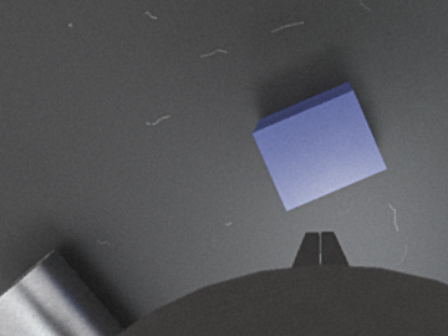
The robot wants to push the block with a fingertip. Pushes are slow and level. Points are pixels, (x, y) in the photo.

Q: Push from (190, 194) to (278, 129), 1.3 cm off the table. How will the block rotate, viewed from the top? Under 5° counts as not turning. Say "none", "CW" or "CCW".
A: CW
